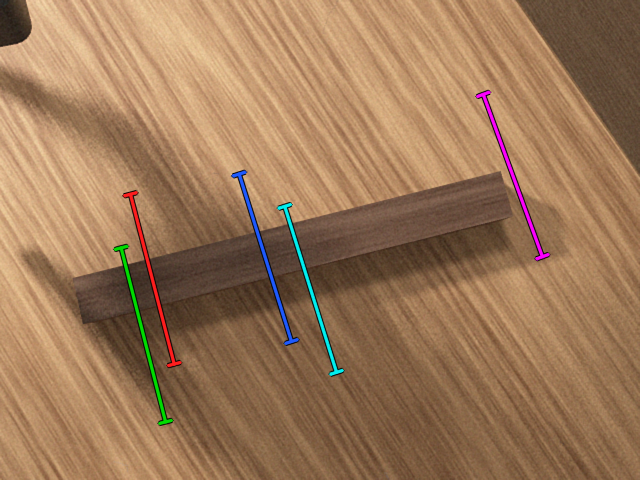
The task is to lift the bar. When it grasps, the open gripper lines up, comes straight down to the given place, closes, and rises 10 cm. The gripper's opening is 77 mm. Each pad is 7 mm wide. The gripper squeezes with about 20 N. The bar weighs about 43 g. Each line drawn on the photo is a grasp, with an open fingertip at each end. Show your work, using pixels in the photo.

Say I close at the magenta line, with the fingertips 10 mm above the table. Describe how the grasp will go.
Open fingertips: (483, 94) and (542, 256)
Way in: clear.
Between the pads: nothing. They close 3 mm to the side of it.
Answer: The fingers miss it, and close on air.
